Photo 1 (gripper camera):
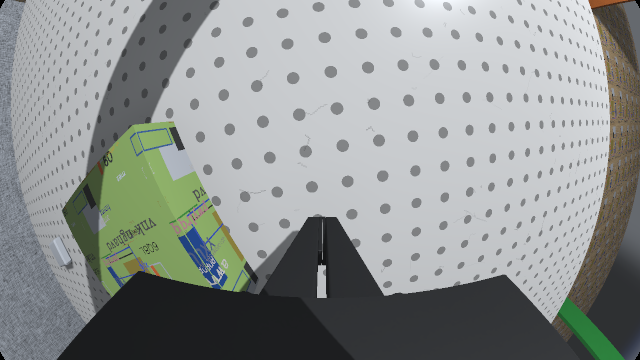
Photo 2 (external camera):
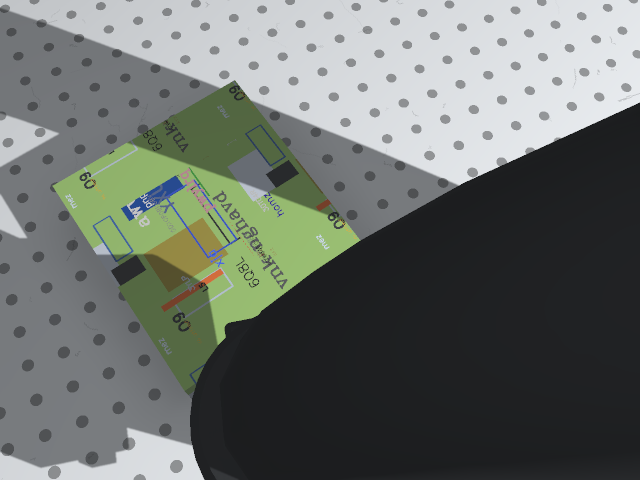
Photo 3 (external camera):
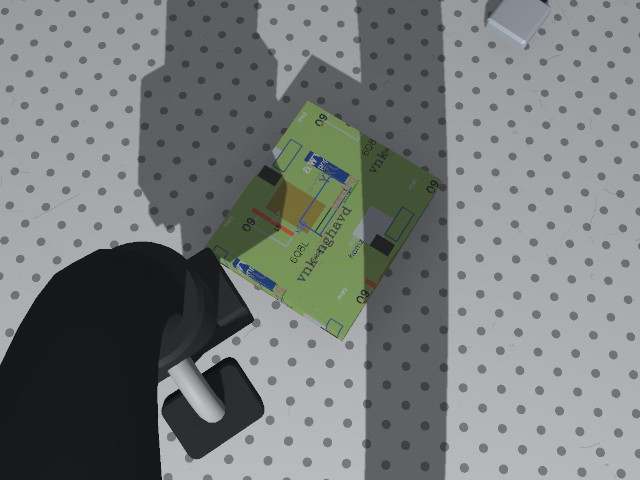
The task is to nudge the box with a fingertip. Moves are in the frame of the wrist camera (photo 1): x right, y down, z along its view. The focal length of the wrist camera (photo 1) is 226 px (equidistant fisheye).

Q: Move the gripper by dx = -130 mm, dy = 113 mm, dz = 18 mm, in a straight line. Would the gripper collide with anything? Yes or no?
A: Yes

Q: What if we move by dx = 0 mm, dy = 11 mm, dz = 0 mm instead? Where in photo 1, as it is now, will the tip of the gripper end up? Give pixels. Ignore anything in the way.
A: (322, 241)
